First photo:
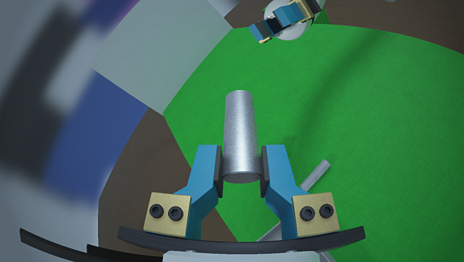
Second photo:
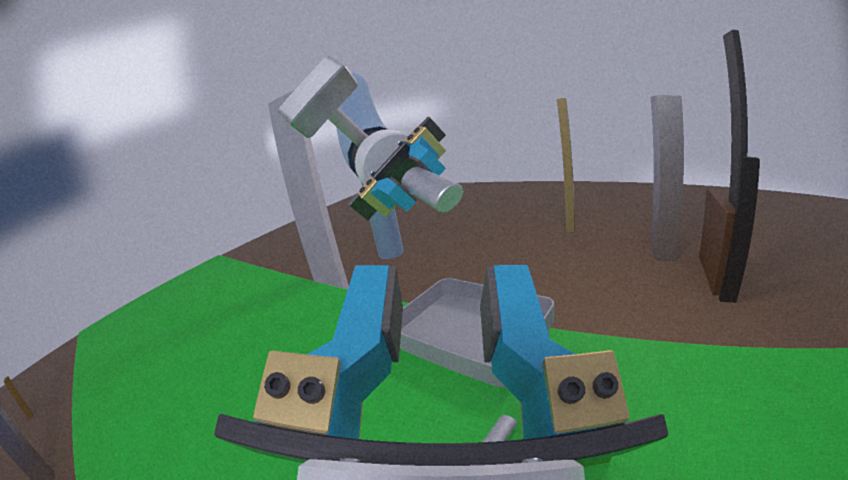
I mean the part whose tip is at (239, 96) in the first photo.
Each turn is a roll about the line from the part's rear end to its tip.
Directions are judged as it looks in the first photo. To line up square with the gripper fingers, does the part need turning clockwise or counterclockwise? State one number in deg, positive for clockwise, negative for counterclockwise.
+4
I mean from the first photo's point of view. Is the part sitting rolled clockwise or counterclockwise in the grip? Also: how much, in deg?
Counterclockwise, 4°
